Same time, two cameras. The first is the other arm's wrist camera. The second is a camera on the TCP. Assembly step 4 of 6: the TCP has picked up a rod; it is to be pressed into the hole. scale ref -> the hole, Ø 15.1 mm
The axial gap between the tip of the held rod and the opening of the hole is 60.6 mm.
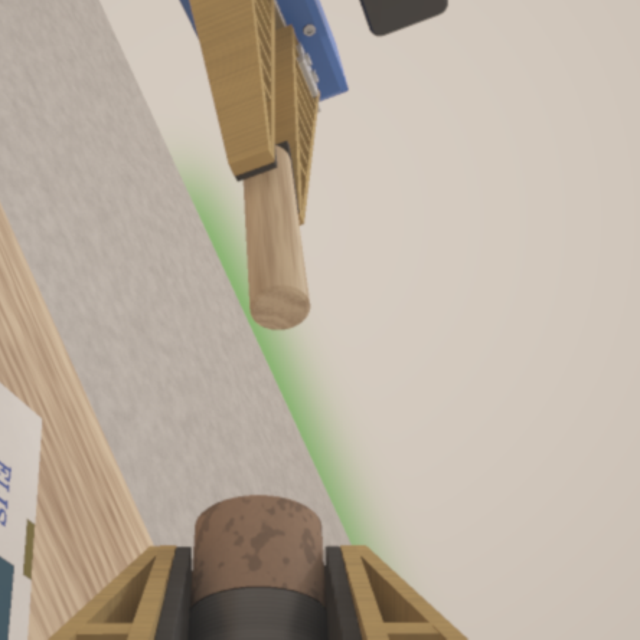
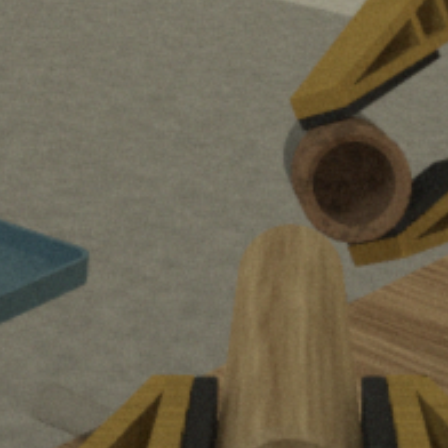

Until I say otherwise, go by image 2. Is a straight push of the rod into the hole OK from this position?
Not yet. Swing the rod's back end 5° right and 5° toward the top of the picture, pivoting on its leading end. Move the rod 16.5 mm right and 1.3 mm toward the top of the picture. Then guide it straight in.

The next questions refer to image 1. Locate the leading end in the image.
(280, 310)

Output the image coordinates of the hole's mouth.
(258, 526)

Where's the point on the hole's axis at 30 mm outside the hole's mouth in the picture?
(258, 377)

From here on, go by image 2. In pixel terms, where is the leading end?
(290, 274)

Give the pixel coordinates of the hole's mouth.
(355, 184)

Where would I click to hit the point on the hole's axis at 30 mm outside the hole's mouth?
(379, 217)

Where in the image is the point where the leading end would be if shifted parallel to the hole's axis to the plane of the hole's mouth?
(263, 193)

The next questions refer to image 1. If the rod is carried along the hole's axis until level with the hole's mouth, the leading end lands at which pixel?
(286, 569)
